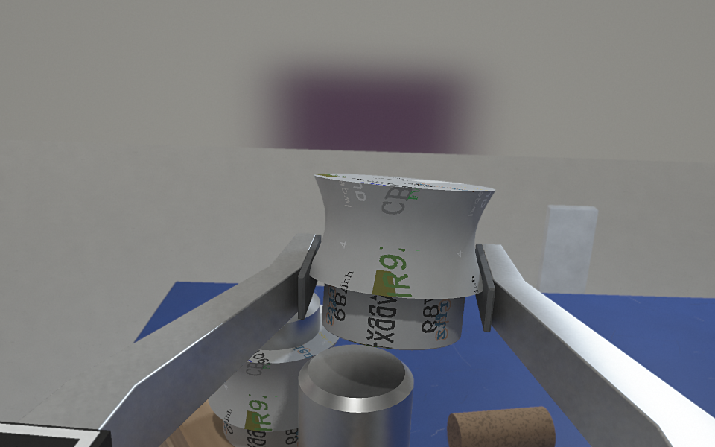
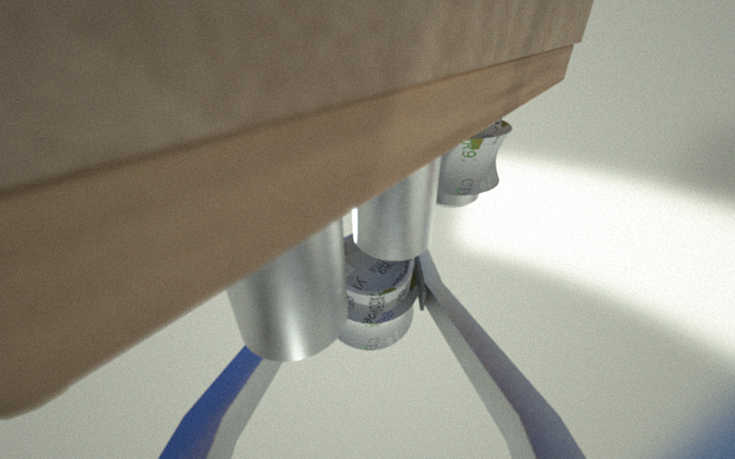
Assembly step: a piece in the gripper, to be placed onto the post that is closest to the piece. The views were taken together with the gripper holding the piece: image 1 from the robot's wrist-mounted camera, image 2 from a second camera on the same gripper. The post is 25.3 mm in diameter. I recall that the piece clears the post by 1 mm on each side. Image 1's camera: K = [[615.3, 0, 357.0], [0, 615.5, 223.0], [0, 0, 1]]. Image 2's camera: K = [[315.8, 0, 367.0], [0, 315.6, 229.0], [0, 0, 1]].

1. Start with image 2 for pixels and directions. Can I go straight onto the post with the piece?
Not yet. Tilt the piece's rear end 2° right and 12° closer to the camera, pivoting on its leading end. Move the piece 7 mm right and 2 mm closer to the camera. Then push it straight on.
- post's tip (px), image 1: [356, 369]
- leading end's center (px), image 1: [391, 327]
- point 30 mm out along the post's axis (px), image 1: [361, 240]
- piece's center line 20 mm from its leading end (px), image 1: [399, 235]
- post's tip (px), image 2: [392, 241]
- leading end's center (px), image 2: [371, 259]
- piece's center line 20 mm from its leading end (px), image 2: [369, 291]
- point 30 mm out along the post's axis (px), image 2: [389, 305]
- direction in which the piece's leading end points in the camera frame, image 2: [0.02, -0.71, -0.70]
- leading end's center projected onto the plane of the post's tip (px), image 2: [371, 237]
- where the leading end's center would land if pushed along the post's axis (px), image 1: [388, 365]
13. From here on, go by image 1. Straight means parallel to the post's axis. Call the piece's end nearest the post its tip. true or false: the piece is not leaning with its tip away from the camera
true
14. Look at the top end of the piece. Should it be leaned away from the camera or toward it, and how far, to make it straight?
Toward the camera, 12 degrees
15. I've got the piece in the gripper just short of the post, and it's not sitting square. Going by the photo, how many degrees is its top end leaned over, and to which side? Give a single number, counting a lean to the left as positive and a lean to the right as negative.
-2°
